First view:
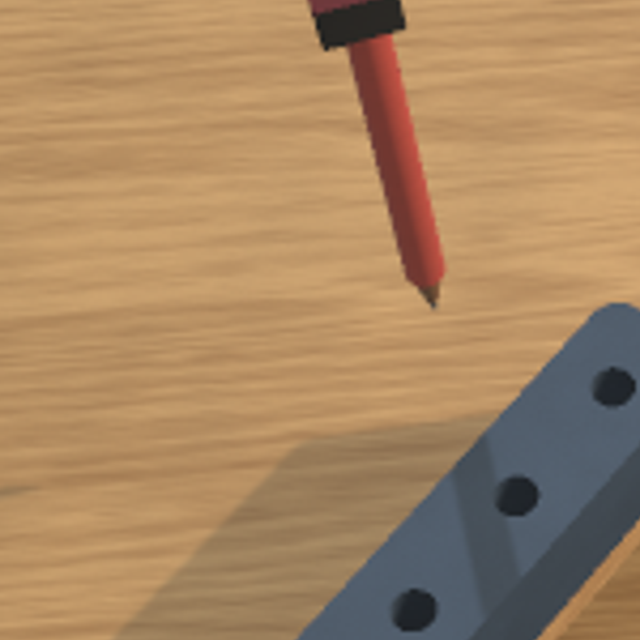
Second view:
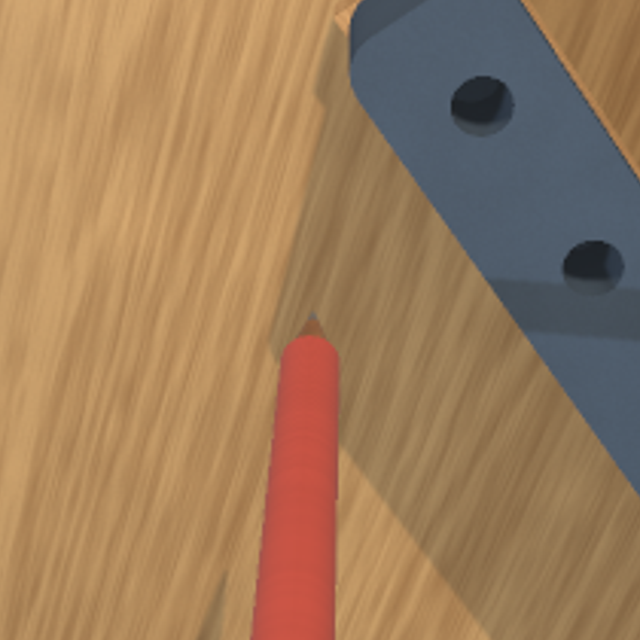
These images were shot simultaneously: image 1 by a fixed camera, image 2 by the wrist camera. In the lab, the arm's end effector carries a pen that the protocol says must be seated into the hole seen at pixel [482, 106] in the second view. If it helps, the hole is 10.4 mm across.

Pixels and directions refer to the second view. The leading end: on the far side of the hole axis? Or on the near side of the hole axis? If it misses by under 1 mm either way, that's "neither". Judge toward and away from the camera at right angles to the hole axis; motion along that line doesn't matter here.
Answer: Far side

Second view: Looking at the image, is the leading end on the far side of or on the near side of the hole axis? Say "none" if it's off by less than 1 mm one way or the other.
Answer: Far side

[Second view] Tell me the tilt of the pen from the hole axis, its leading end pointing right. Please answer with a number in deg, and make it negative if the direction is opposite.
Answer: 0
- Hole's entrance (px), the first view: (613, 387)
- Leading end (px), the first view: (434, 308)
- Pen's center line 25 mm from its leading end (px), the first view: (420, 251)
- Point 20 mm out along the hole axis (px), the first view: (606, 344)
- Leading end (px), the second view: (313, 315)
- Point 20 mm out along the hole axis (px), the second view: (494, 143)
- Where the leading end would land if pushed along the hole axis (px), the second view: (314, 290)
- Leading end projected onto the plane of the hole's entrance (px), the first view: (439, 330)

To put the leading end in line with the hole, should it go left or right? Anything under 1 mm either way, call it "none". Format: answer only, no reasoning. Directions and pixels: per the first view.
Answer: Right

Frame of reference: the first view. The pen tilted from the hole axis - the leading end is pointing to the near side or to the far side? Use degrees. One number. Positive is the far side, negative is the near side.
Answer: 0

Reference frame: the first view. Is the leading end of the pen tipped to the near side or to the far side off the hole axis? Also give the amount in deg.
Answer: 0°
